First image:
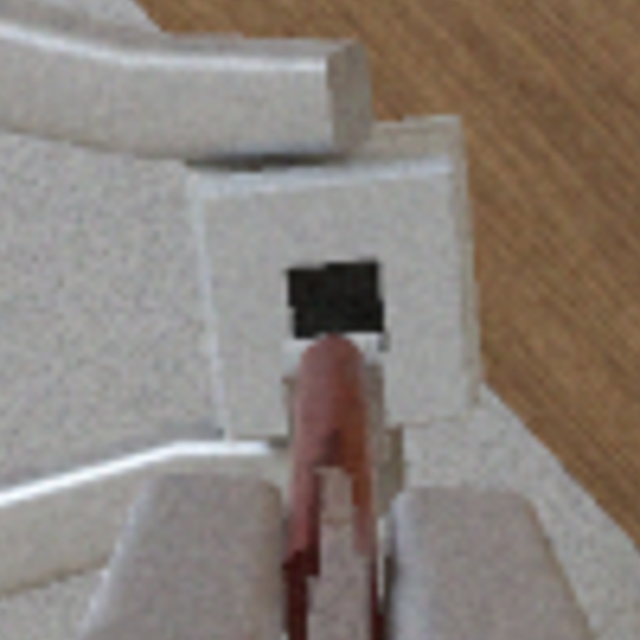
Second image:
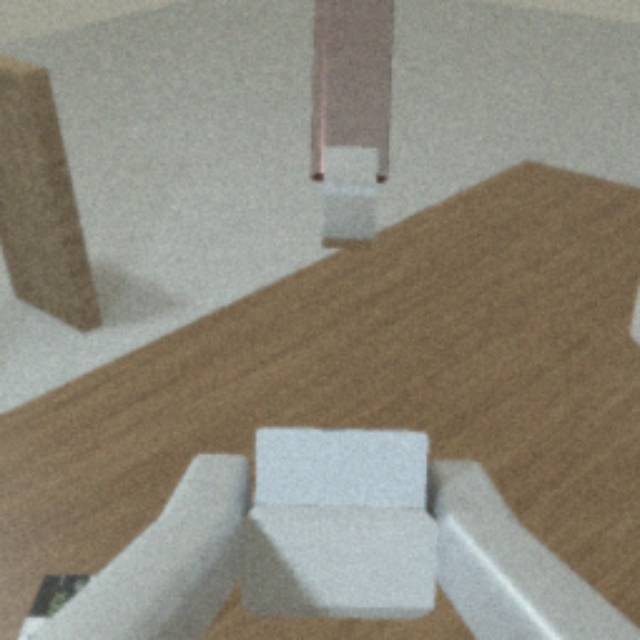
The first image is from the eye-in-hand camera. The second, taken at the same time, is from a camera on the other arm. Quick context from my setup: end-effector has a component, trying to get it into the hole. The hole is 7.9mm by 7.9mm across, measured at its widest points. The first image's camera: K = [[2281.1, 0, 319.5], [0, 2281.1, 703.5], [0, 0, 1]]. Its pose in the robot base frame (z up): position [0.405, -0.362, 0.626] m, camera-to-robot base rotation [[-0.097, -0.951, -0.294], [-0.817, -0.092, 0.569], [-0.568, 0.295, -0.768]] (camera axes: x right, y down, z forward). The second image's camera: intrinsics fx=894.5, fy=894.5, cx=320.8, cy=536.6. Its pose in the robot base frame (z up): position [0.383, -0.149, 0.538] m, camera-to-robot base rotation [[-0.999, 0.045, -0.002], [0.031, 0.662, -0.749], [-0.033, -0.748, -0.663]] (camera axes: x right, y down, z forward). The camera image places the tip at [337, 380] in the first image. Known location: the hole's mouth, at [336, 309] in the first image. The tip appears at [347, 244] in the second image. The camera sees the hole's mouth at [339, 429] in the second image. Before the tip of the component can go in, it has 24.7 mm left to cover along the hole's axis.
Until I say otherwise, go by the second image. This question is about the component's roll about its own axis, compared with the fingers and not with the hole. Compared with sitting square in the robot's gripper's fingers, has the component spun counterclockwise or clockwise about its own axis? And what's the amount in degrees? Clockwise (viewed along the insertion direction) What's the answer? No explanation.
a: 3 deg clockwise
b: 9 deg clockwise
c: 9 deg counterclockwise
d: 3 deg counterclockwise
c
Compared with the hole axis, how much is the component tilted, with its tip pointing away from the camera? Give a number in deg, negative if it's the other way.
0
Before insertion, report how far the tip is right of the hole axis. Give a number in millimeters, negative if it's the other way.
0
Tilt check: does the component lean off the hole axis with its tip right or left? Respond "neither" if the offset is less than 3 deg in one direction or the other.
neither
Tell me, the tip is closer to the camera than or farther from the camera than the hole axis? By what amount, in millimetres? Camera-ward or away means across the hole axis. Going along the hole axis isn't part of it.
0 mm
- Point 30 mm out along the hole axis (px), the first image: [336, 392]
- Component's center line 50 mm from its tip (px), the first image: [334, 594]
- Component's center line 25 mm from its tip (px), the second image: [353, 45]
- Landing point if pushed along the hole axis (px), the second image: [341, 430]
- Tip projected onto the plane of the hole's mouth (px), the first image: [337, 313]
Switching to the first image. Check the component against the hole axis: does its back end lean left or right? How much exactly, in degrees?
0 deg
